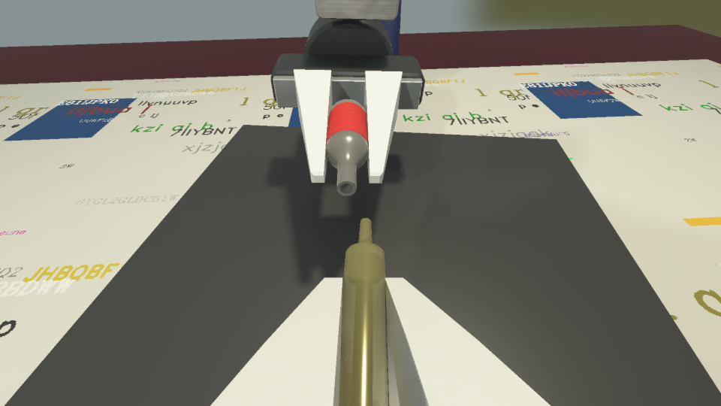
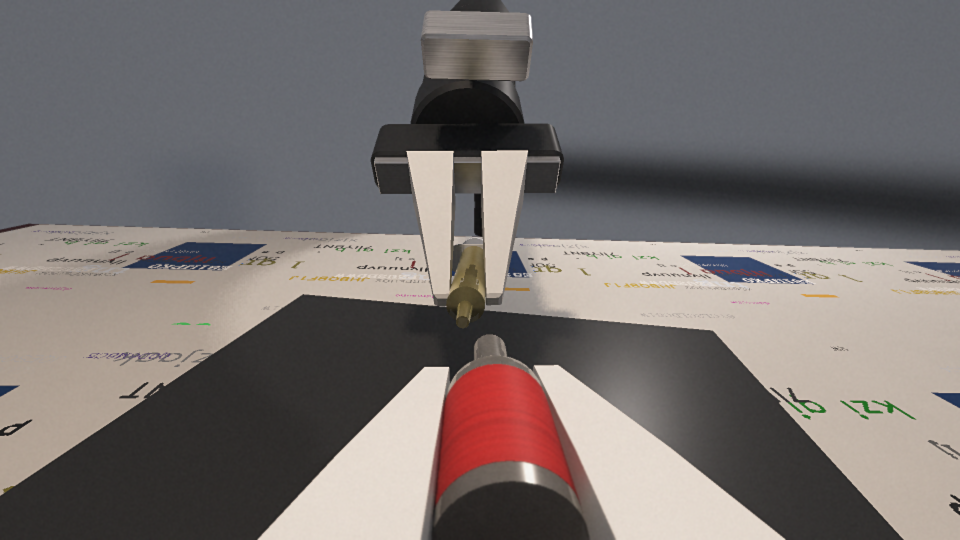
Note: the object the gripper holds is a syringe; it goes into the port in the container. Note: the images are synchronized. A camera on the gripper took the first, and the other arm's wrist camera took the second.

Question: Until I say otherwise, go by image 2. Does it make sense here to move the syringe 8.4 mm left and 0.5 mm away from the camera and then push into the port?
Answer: No. That move goes the wrong way. Swing the syringe's rear end 3° left, pivoting on its tip. Move the syringe 8.4 mm right and 0.5 mm away from the camera. Then slide it straight in.
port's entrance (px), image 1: (346,188)
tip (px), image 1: (365,221)
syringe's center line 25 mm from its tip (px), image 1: (364,271)
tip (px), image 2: (462,322)
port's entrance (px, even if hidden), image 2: (489,349)
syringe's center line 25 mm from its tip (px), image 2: (466,298)
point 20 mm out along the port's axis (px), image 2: (487,324)
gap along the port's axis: 21.2 mm
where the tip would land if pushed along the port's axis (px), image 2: (461,348)
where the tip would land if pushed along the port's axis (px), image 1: (364,188)
